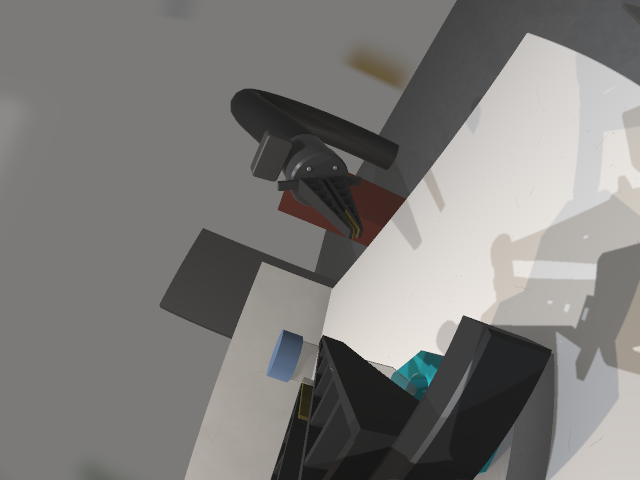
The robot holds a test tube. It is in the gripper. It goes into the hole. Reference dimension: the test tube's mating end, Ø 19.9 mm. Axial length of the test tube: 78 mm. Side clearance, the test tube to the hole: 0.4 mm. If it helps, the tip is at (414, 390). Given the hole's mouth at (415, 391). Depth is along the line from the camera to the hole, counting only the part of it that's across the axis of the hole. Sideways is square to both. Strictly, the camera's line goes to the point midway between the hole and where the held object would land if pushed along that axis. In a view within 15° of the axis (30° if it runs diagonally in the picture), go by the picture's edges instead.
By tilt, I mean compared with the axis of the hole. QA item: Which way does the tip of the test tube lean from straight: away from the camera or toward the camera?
The tip leans 2° toward the camera.
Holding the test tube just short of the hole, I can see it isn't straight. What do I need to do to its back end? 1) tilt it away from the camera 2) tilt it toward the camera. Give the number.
2
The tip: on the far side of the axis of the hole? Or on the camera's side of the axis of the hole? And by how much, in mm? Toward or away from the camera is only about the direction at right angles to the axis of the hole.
1 mm to the far side
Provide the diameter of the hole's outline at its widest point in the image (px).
37
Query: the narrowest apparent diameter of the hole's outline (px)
21
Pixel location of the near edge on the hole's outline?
(426, 393)
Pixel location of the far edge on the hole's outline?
(405, 389)
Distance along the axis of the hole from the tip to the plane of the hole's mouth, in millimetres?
0 mm
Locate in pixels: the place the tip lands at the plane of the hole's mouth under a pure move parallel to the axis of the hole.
(414, 390)
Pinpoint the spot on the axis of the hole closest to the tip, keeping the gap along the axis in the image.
(414, 391)
